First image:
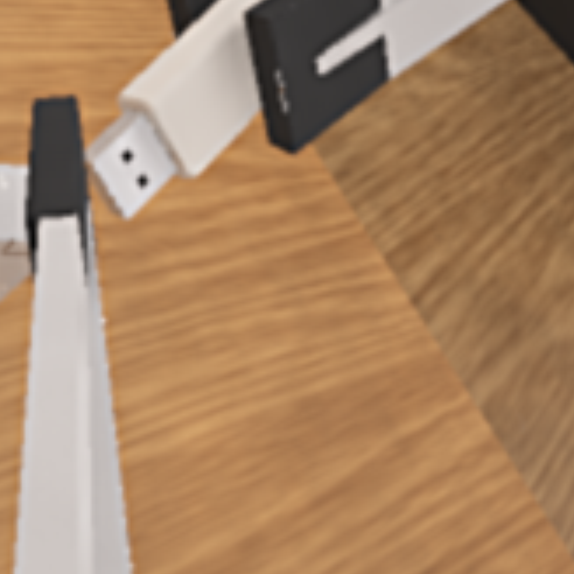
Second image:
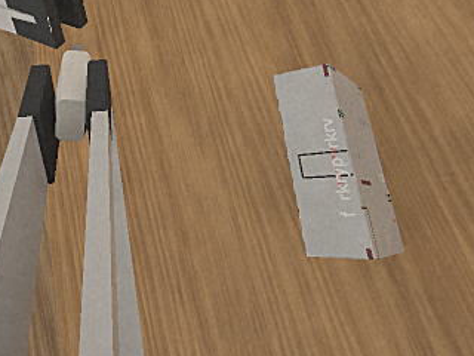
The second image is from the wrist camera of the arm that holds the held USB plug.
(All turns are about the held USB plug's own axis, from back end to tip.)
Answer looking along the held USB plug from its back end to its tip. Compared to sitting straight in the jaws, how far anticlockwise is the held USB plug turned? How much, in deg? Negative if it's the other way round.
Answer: -11.0
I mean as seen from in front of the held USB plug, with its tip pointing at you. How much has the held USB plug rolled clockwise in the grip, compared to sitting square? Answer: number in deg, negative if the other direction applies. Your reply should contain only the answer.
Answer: -11.0
